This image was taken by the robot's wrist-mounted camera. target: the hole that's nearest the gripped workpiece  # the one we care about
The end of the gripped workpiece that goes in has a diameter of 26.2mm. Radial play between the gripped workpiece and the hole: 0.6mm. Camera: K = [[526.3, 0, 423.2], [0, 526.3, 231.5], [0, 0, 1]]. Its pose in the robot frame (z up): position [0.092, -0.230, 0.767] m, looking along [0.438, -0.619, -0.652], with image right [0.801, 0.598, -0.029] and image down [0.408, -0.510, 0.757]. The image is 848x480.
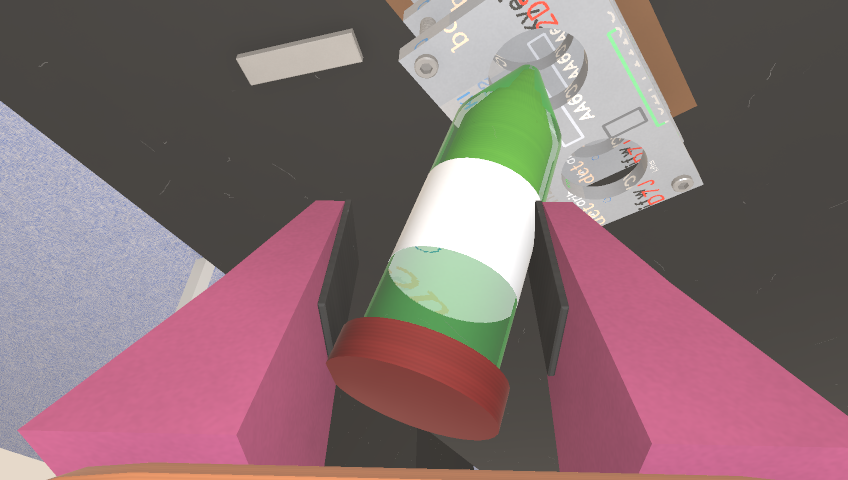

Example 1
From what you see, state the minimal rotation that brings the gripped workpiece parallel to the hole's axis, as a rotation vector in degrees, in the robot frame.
[-15, 11, 0]
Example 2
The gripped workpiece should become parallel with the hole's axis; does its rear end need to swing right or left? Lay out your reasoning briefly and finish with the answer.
Tip at x=528, y=75
50 mm back along its center line: x=475, y=220
If it were straight, that would be at x=553, y=214
The difference has a component of 78.0 px left
At about 4.89 px/mm, that's 78.0 / 4.89 = 16.0 mm
Its rear end leans asin(16.0 / 50) = 19° that way, so its tip points right
Answer: right
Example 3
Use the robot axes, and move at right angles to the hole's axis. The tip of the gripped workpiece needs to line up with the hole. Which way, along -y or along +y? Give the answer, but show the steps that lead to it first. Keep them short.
Move right ≈ 2.5 mm, along [0.58, 0.82, 0.00]
Move to the far side ≈ 5.8 mm, along [0.82, -0.58, 0.00]
y: 2.5 × 0.82 + 5.8 × -0.58 = -1.3 mm
Answer: -y
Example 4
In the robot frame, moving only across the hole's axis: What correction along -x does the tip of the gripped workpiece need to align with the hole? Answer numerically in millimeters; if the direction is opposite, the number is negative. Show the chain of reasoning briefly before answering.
Move right ≈ 2.5 mm, along [0.58, 0.82, 0.00]
Move to the far side ≈ 5.8 mm, along [0.82, -0.58, 0.00]
x: 2.5 × 0.58 + 5.8 × 0.82 = 6.2 mm
Answer: -6.2
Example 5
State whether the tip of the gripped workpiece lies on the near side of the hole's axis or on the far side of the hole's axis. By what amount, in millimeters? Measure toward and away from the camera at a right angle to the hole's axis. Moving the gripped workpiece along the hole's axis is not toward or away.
near side, 5.8 mm
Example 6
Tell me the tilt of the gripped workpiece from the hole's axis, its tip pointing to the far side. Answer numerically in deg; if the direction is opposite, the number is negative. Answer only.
0
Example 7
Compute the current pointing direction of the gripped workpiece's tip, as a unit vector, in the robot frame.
[0.18, 0.26, -0.95]
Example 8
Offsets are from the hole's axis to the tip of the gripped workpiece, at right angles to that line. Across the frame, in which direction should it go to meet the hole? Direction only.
right
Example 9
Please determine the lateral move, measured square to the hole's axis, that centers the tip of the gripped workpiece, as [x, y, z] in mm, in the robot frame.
[6.2, -1.3, 0.0]
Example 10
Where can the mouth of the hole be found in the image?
x=537, y=74
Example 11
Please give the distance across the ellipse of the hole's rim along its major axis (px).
102 px
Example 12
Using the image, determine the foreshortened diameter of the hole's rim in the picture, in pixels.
83 px
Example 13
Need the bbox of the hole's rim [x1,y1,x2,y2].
[488, 28, 588, 114]
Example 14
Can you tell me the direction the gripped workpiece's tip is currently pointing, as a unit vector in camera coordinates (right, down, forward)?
[0.33, -0.78, 0.54]
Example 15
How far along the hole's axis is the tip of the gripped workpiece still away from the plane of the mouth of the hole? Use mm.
8.0 mm
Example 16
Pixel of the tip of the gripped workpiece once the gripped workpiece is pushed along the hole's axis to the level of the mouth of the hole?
x=525, y=58
